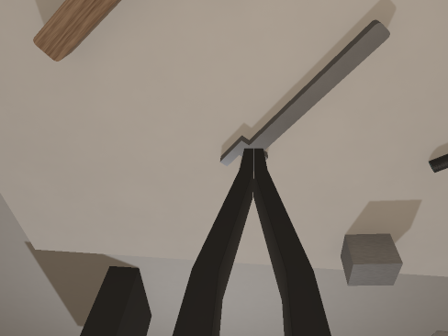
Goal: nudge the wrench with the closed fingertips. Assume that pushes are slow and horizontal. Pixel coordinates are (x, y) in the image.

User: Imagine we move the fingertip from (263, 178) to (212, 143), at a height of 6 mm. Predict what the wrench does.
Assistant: It slides, and turns clockwise by about 30° (seen from above).
